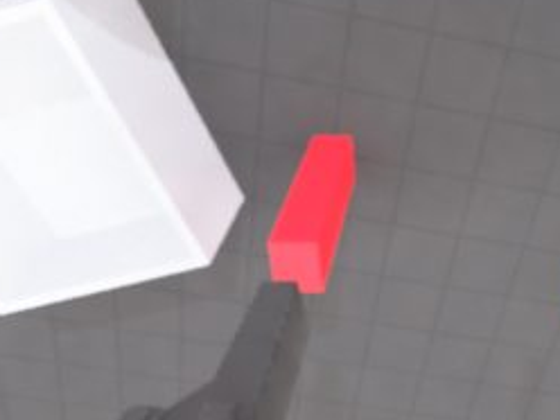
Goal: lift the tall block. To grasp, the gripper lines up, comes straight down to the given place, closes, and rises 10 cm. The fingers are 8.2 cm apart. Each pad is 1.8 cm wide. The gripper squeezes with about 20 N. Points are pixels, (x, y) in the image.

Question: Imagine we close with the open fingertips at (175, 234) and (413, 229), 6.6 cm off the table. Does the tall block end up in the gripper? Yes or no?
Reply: Yes
